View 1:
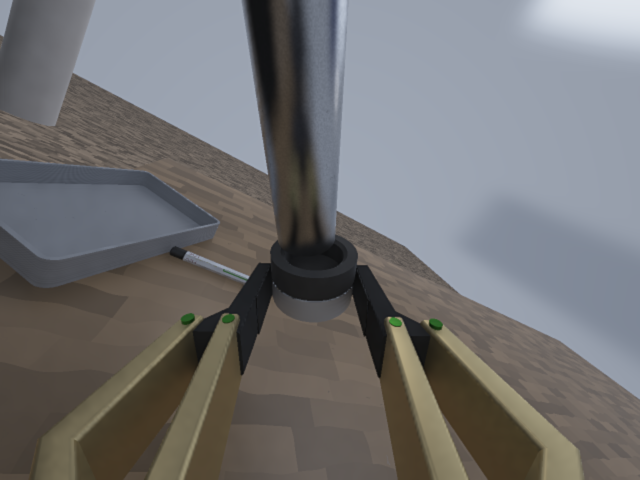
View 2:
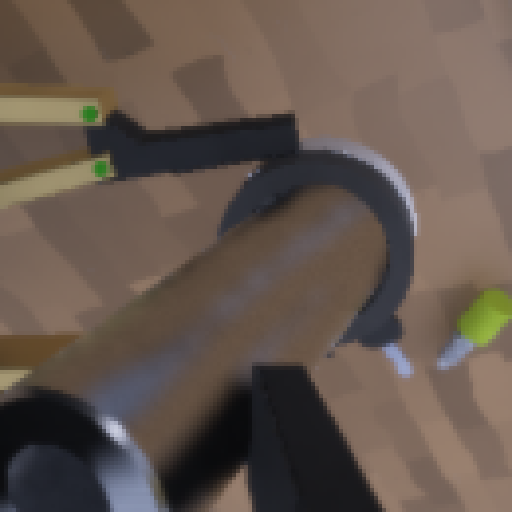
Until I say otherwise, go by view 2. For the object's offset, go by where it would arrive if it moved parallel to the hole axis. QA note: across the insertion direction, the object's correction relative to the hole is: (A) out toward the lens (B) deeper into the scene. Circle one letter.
B
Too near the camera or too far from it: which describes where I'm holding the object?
Too near the camera.
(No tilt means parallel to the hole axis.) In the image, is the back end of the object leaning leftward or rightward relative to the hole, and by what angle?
Leftward, 11.3°
